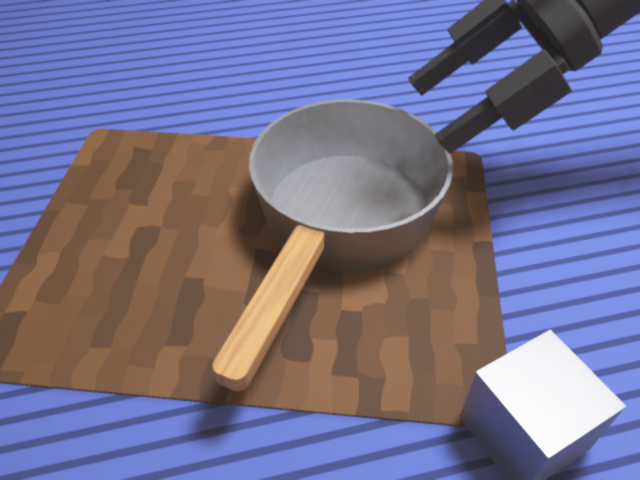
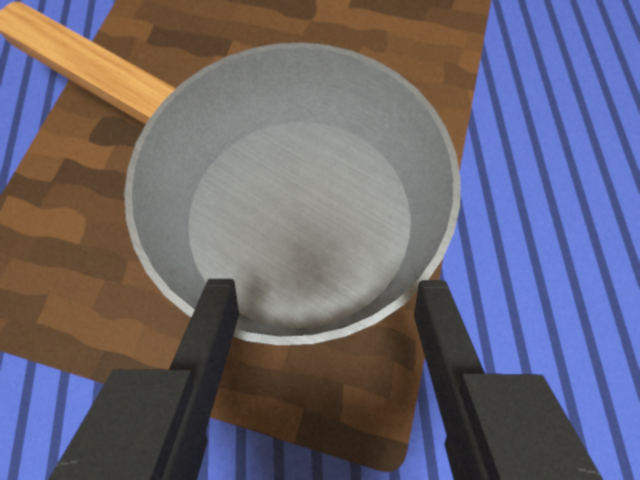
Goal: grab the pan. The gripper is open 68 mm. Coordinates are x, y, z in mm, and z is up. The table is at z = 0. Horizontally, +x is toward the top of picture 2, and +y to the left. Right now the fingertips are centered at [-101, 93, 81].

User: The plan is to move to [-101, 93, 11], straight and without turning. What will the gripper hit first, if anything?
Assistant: The pan

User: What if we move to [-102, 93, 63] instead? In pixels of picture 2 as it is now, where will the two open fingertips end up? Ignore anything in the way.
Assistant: [245, 310] and [407, 311]

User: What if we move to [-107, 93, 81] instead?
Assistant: [236, 314] and [417, 316]

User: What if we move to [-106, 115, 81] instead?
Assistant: [177, 313] and [358, 314]

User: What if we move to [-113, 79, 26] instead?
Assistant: [287, 342] and [423, 344]

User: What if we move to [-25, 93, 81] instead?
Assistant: [248, 129] and [402, 129]

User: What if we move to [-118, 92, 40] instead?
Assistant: [255, 352] and [401, 354]

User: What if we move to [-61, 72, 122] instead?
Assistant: [286, 150] and [503, 150]
